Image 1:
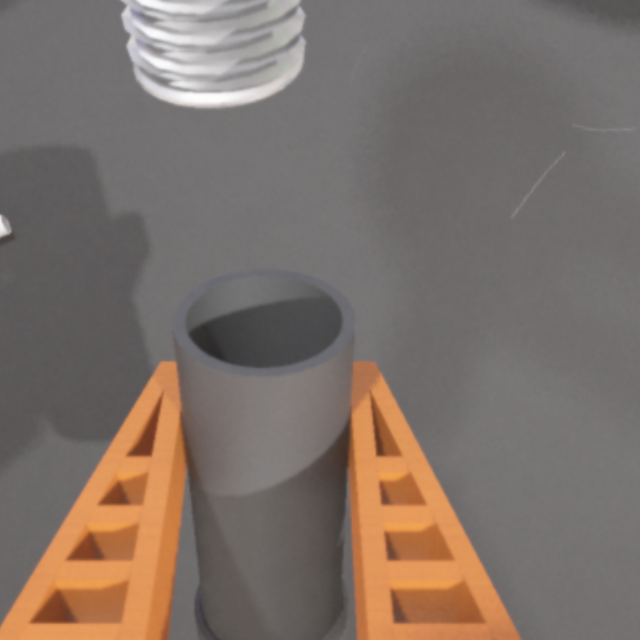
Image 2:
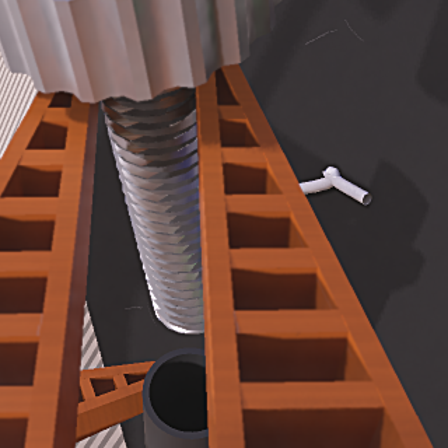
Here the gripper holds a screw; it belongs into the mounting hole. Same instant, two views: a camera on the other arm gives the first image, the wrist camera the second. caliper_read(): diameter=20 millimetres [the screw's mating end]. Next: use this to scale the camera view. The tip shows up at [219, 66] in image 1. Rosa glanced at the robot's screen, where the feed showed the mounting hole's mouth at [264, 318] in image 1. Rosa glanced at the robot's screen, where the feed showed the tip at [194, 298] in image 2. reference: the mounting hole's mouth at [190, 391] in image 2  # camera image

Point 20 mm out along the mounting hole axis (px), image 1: [260, 182]
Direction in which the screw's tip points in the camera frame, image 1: [0.04, 0.67, 0.74]
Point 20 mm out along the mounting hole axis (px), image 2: [191, 348]
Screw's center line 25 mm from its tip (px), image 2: [181, 231]
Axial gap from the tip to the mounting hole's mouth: 32.8 mm
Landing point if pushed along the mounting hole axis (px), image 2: [193, 372]
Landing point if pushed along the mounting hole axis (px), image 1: [232, 307]
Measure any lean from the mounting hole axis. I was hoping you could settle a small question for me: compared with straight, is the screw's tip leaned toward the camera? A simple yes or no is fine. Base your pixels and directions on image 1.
No
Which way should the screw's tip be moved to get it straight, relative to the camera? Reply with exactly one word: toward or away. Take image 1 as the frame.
toward
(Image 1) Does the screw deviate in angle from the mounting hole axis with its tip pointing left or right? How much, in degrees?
3 deg right
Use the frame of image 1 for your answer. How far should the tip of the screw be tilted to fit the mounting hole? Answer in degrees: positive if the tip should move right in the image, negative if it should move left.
-3°
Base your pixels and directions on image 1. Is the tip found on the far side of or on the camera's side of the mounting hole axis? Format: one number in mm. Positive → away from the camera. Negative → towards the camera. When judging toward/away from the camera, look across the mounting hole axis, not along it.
3.0
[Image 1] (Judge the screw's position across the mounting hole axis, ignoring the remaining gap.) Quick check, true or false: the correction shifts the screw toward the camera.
True
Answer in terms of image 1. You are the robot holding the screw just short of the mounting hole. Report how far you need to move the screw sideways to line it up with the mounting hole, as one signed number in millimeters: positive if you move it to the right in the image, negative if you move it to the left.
+4.2 mm
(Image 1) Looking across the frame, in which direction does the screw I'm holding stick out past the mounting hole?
To the left.
